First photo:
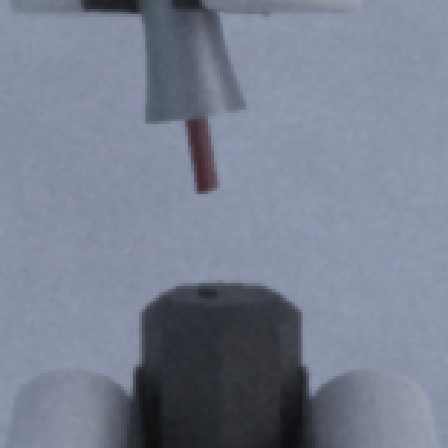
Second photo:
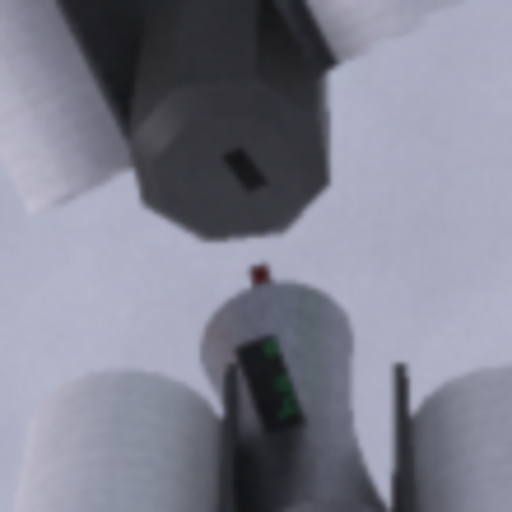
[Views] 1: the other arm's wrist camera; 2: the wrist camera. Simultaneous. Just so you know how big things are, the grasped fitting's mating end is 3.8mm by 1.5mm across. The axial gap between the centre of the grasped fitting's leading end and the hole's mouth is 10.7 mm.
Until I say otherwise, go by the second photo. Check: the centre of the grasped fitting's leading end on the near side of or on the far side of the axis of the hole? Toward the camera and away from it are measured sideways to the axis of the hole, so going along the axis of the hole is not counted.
Far side

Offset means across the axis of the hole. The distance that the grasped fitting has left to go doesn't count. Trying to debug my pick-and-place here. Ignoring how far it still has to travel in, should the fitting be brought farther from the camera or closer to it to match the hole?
Closer
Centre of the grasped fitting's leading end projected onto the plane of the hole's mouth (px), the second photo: (266, 200)
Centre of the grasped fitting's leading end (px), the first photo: (207, 191)

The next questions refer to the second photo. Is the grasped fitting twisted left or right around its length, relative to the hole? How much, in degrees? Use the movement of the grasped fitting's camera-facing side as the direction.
Can't tell exactly from this view: somewhere between 8° left and 21° right. I'd look again from closer, or from another side.

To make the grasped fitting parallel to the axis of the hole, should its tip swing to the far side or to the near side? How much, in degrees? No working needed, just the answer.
5° to the near side

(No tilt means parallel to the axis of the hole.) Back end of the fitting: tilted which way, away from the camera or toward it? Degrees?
Toward the camera, 5°
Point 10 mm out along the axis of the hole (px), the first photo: (206, 201)
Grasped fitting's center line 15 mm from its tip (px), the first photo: (186, 56)

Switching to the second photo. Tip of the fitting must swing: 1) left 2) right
2

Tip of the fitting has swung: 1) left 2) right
1
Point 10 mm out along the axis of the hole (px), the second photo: (241, 245)
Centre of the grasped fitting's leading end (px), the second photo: (264, 282)
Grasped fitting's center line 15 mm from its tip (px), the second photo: (288, 403)
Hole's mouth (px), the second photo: (245, 169)

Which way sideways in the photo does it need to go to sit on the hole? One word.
left
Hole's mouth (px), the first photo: (206, 293)
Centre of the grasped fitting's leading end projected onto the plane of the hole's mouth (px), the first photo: (207, 287)
